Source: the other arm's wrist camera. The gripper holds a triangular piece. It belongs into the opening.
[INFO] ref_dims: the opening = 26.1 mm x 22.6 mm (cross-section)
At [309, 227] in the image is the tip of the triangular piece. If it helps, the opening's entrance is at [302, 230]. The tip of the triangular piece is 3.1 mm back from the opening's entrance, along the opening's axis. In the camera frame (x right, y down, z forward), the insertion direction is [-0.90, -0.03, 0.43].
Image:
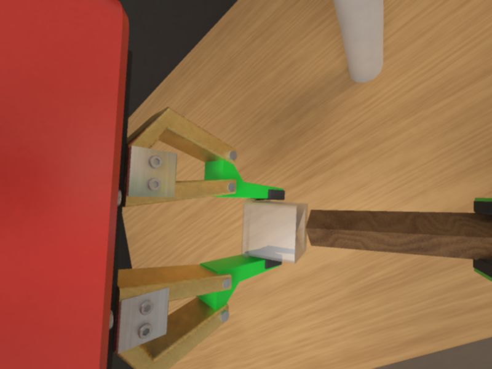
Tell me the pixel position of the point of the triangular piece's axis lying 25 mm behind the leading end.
[356, 230]

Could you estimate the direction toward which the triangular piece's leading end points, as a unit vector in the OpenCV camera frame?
[-0.91, 0.03, 0.42]

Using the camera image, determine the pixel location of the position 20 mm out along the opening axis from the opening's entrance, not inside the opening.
[340, 234]

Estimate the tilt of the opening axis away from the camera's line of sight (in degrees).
79

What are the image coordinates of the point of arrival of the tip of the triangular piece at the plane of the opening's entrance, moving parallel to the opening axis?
[303, 227]

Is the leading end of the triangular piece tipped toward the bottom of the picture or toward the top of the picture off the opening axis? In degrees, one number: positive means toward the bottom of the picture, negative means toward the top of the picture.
3

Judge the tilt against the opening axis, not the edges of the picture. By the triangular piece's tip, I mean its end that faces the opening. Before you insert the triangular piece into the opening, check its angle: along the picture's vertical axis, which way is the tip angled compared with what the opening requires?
Down

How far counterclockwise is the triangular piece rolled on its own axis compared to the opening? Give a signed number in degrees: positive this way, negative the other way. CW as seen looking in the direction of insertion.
-6

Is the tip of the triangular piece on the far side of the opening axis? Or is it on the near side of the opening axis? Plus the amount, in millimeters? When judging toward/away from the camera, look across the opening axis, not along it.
Can't tell exactly from this view: somewhere between 2.0 mm to the near side and 11.0 mm to the far side. A closer look or another angle would help.
